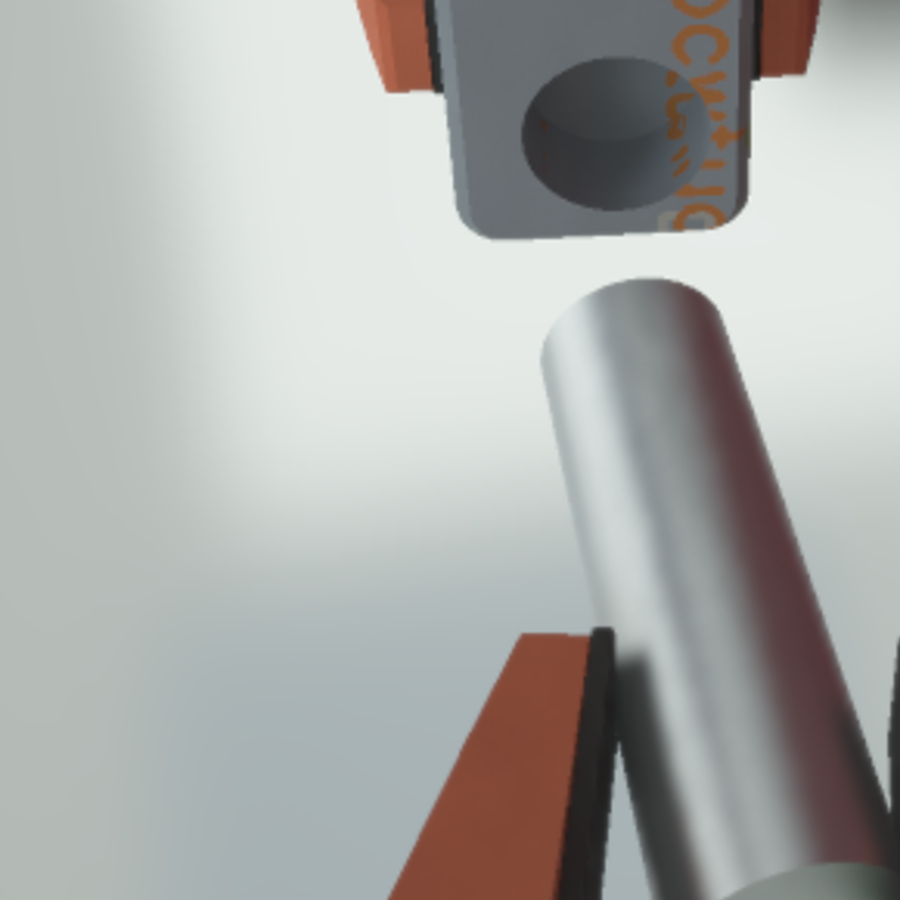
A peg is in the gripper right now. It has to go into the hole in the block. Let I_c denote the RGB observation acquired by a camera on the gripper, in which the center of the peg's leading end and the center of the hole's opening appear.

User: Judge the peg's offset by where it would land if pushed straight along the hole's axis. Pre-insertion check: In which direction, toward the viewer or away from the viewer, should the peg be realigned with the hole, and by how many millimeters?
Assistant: Toward the viewer, 4.1 mm

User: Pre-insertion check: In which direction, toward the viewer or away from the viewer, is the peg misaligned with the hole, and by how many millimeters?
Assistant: Away from the viewer, 4.1 mm

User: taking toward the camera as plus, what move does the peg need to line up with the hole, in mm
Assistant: +4.1 mm

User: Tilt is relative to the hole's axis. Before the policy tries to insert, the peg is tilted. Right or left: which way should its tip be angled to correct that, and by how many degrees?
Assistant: Right, 8 degrees

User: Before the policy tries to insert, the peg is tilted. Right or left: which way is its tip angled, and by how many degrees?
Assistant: Left, 8 degrees

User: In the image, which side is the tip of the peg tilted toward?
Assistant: Left
